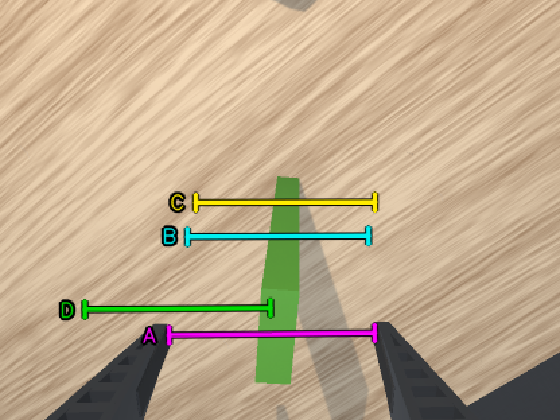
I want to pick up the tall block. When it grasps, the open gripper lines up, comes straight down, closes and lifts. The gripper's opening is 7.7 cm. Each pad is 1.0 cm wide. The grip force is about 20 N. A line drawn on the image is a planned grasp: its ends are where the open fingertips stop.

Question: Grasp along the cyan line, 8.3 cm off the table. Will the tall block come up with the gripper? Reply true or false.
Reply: true
